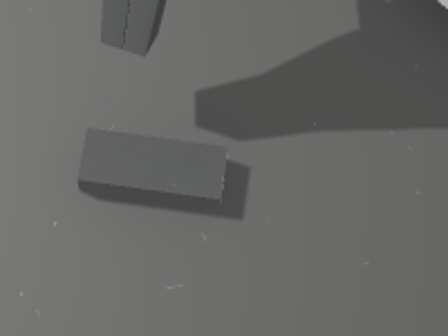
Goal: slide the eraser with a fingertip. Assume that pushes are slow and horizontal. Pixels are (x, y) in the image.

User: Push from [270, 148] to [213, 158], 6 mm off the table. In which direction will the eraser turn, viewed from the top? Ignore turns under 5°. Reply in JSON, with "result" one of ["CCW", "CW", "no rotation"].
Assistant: {"result": "no rotation"}

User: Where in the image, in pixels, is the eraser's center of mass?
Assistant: [153, 169]

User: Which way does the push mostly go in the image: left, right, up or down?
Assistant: left
